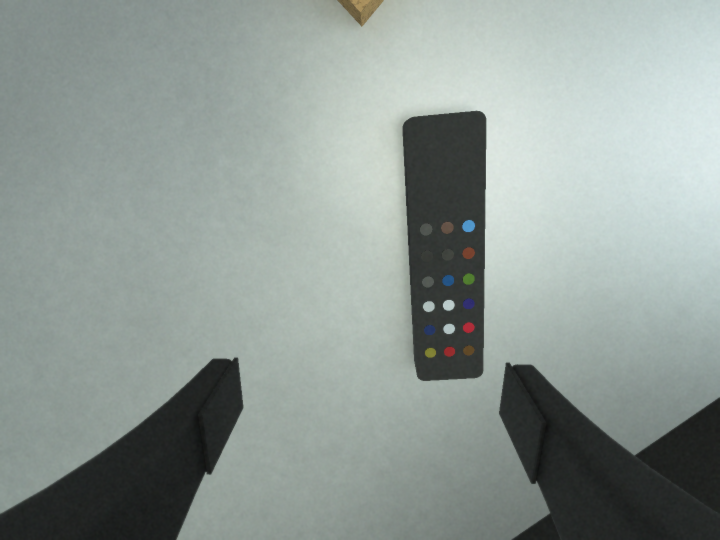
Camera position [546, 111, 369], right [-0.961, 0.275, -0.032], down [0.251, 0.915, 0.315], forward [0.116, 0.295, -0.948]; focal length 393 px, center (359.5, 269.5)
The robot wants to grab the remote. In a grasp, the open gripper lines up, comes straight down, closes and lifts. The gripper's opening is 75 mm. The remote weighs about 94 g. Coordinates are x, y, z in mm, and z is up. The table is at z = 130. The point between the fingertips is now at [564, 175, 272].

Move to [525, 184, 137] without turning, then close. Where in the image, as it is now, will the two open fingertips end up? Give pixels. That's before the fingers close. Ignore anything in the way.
[376, 250] and [500, 252]

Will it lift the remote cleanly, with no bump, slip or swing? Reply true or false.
true

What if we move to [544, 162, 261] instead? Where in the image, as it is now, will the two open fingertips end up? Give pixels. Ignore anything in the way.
[298, 311] and [550, 315]

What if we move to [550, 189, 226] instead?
[320, 337] and [506, 340]

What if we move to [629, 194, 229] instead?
[150, 393] and [324, 397]

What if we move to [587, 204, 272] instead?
[207, 472] and [444, 479]
